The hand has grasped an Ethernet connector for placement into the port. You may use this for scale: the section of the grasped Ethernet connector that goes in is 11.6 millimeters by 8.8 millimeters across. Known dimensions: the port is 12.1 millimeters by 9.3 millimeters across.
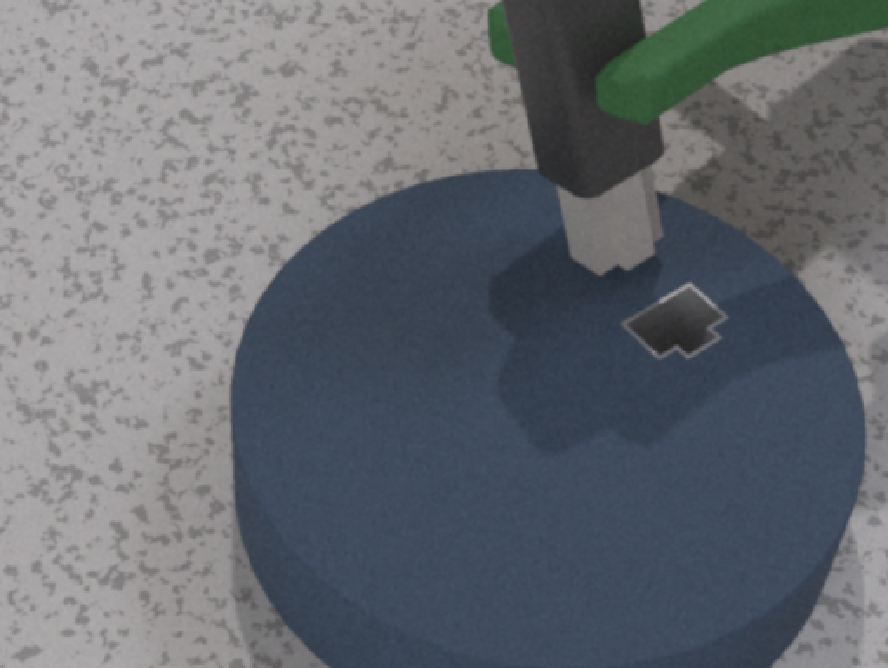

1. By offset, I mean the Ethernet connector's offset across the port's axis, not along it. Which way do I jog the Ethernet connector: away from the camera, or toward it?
toward

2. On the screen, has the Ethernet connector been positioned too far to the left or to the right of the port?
It has been positioned too far to the left.

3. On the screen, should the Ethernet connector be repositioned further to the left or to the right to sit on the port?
It should be repositioned further to the right.

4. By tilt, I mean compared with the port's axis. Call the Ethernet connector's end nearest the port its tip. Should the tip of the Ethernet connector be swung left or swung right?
It should be swung left.

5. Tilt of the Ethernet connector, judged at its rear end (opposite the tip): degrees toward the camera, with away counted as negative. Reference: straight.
-8°

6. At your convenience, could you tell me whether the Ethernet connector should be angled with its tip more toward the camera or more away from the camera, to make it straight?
Away

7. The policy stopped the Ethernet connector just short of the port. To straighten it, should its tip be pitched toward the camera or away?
Its tip should be pitched away from the camera.
